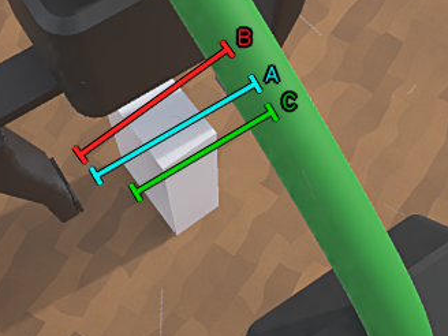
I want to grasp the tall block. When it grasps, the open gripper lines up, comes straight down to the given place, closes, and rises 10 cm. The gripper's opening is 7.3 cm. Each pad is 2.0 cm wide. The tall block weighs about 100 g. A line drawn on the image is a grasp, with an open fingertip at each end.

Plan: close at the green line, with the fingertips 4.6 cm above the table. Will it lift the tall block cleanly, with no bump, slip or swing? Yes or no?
Yes
